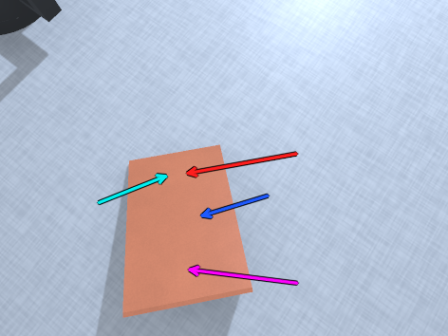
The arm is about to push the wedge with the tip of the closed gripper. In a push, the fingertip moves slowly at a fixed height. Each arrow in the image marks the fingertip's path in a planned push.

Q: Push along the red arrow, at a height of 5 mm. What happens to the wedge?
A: It slides, and turns counterclockwise by about 35° (seen from above).
